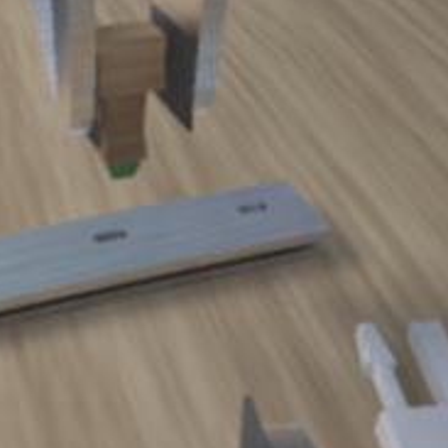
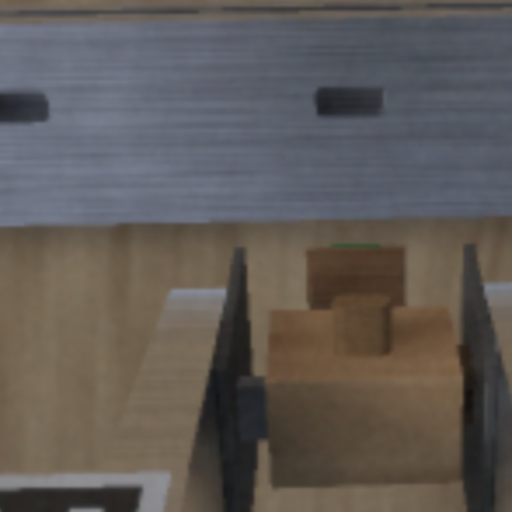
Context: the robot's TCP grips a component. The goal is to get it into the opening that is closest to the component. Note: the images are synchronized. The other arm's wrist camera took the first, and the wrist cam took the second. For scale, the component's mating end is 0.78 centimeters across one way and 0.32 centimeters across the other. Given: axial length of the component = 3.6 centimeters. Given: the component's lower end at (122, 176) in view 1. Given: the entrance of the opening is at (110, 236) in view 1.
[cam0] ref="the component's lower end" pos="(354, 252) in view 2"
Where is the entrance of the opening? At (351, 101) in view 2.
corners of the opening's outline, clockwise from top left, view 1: (92, 235), (123, 229), (128, 236), (97, 243)
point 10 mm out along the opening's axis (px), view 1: (109, 203)
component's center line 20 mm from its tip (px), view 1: (122, 98)
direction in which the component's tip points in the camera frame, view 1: [0.01, 0.70, 0.71]
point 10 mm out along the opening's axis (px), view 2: (351, 131)
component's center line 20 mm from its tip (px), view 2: (359, 340)
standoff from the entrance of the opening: 23.0 mm
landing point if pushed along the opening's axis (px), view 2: (352, 170)
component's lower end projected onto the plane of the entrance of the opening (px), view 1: (122, 255)
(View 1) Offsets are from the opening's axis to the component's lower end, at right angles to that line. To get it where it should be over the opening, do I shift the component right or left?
left
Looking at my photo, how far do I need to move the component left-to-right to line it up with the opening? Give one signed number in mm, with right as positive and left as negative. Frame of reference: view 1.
-3.0 mm
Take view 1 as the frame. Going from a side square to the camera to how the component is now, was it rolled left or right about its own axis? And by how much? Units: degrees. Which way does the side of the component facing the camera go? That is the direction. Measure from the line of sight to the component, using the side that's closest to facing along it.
Hard to tell from this view: somewhere between 10° right and 43° right. I'd look again from closer, or from another side.
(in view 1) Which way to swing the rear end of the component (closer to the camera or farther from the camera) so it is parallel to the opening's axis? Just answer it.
closer
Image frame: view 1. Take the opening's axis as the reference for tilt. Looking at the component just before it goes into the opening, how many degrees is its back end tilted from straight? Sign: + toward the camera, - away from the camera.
-2°
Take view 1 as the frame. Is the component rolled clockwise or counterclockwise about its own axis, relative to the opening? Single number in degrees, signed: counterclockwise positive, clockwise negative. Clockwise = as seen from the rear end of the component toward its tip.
0
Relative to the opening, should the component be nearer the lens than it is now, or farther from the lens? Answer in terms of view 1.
Farther
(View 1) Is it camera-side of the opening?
Yes.
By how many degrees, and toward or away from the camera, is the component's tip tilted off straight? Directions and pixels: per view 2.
2 degrees, away from the camera.
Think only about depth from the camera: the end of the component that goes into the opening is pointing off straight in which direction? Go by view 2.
Away from the camera
